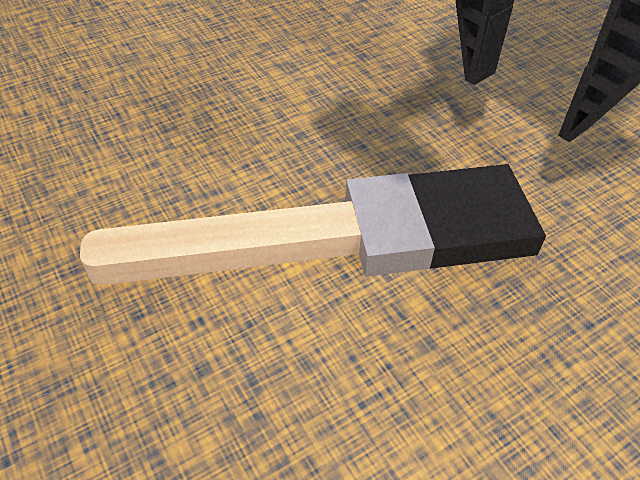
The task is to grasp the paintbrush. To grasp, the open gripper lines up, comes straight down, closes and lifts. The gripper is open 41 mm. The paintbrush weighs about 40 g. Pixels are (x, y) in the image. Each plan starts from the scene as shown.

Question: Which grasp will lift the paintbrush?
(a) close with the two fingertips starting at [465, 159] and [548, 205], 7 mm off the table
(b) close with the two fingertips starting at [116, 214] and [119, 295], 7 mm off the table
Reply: (b)

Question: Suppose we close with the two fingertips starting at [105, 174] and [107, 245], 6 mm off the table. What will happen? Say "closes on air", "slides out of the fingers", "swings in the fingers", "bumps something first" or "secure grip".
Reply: bumps something first

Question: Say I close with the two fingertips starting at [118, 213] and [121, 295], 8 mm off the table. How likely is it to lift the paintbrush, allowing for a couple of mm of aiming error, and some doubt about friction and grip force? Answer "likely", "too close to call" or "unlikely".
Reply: likely

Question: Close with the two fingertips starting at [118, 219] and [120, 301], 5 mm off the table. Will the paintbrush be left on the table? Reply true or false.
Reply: false

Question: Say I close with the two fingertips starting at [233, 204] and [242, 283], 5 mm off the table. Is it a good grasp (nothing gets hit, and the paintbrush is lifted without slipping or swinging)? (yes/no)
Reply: yes

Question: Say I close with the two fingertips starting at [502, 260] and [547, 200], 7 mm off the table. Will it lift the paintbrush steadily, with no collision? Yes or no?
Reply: No

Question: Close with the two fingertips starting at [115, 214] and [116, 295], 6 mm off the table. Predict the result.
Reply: It's held firmly, and lifts cleanly.

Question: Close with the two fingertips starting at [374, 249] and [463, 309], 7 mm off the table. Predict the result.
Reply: A finger hits the paintbrush on the way in.

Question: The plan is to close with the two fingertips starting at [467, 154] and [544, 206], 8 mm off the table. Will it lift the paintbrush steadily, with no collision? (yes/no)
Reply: no

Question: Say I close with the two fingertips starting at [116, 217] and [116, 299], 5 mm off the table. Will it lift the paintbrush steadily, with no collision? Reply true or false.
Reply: true
